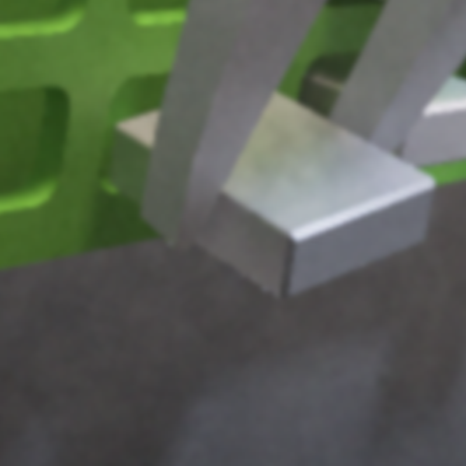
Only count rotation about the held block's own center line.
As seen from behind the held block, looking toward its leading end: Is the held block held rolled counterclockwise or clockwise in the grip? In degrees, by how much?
11 deg counterclockwise
